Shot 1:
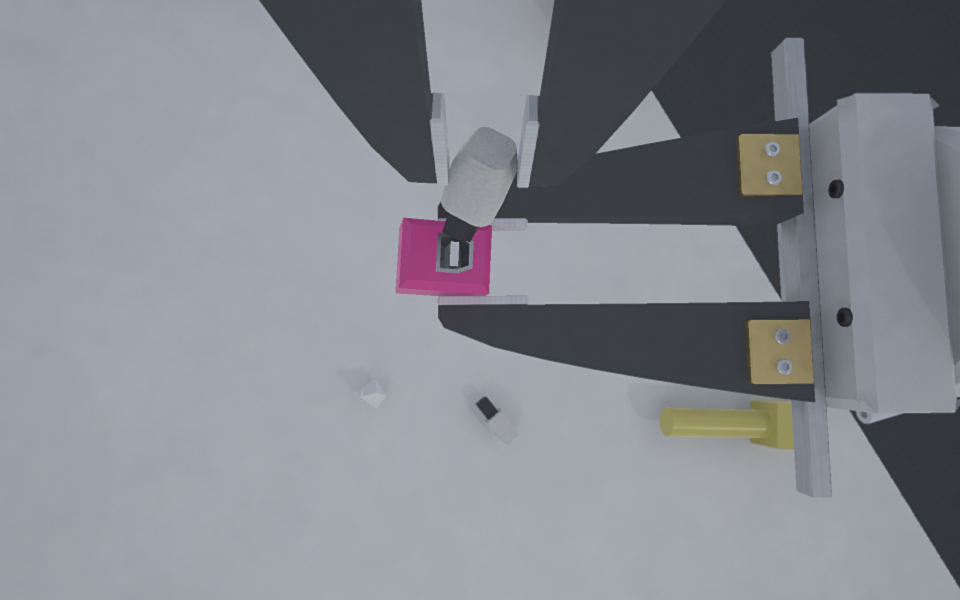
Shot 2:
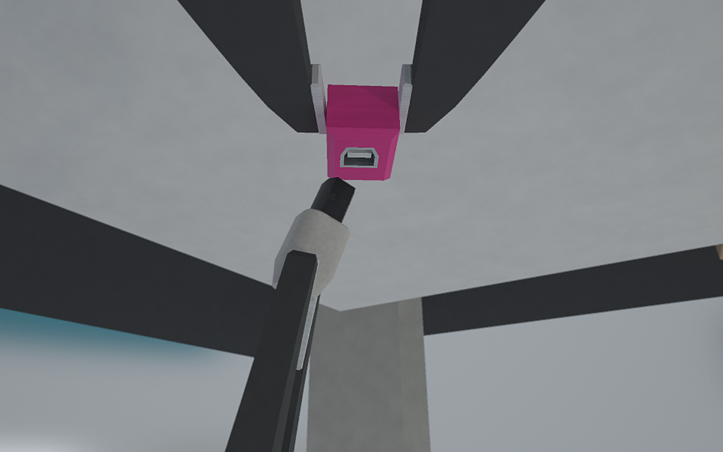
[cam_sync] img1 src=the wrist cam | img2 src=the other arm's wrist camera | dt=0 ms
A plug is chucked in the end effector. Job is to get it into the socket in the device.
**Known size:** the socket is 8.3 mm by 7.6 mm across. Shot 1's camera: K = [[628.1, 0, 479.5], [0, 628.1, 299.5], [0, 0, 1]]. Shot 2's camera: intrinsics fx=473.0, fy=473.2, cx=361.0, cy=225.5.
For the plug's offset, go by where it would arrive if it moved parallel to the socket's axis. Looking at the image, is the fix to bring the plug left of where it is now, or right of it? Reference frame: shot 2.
The fix is to bring it right.
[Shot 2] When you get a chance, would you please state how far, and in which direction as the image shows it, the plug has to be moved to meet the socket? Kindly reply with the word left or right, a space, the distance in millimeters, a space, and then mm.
right 5 mm
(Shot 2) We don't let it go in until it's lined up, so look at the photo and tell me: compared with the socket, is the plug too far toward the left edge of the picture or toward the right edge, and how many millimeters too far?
Toward the left edge, 5 mm
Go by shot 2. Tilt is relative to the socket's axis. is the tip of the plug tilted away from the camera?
yes
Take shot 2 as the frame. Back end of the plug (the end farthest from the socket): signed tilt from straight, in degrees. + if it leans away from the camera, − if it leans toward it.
-2°
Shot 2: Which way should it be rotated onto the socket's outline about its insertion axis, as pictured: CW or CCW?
CCW
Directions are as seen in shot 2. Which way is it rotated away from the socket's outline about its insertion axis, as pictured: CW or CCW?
CW
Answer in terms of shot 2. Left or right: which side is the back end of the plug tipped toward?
Left
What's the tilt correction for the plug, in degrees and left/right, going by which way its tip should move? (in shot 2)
20° left
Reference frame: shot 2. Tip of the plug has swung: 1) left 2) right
2
